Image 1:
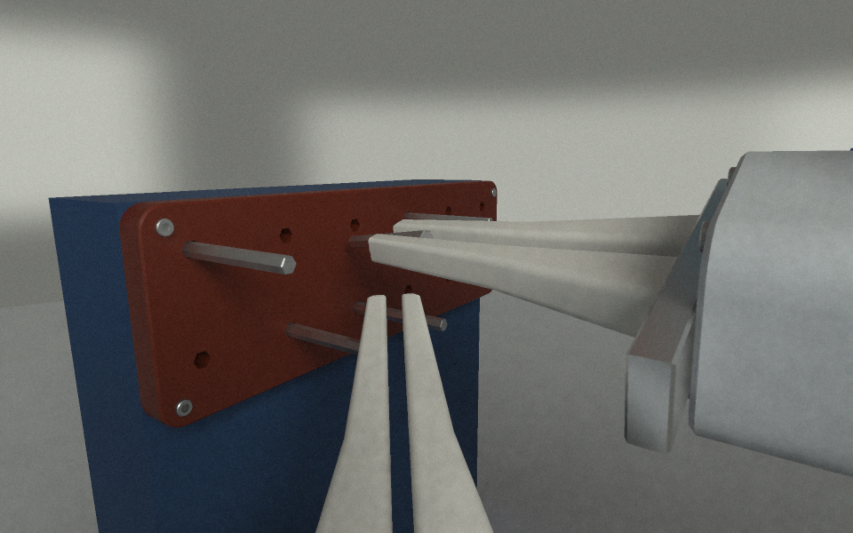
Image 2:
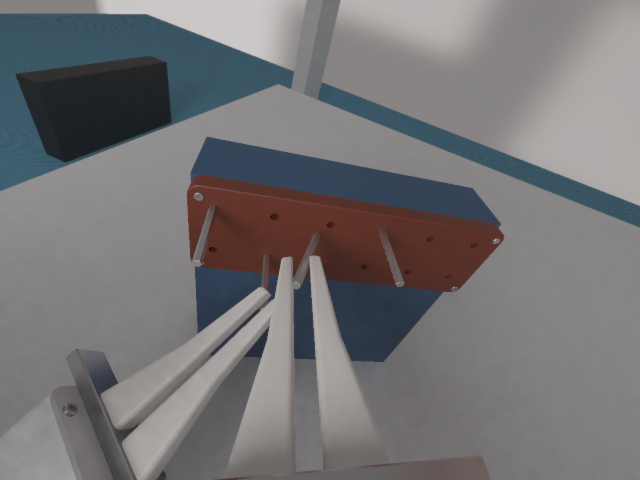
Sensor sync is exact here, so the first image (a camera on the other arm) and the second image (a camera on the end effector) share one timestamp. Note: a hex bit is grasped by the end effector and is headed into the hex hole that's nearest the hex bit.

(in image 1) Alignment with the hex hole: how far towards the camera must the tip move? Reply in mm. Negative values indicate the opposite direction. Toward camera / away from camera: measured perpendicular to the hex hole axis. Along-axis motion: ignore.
-5.8
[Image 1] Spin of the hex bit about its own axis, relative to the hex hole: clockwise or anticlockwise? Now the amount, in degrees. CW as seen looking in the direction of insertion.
Hard to tell from this view: somewhere between 15.0 deg clockwise and 13.0 deg anticlockwise. I'd look again from closer, or from another side.
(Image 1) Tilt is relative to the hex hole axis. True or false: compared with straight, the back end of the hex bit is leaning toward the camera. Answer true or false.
true
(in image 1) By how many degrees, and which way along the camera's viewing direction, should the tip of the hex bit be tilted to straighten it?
20.1° toward the camera
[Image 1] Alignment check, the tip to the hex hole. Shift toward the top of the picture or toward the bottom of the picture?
Up
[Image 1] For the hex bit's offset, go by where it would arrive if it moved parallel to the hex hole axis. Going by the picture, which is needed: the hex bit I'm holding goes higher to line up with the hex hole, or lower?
higher
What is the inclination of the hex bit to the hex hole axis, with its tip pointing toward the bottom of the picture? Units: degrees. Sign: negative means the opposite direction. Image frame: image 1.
5.0
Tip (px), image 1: [353, 241]
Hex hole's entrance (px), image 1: [355, 225]
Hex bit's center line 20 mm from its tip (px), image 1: [386, 239]
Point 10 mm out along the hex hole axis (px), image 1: [378, 227]
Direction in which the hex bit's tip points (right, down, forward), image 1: [-0.58, -0.01, 0.81]
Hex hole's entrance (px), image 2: [330, 225]
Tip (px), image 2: [317, 236]
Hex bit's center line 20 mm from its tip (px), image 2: [307, 257]
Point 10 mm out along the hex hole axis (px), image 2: [332, 238]
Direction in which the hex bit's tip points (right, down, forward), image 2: [0.20, -0.50, 0.84]
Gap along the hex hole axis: 5.3 mm
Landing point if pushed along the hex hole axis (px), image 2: [316, 229]
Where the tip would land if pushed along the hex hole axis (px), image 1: [341, 240]
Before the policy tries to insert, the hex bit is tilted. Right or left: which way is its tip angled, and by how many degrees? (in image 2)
Right, 14.5 degrees
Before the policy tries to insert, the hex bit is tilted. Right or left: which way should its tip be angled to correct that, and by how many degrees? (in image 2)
Left, 14.5 degrees
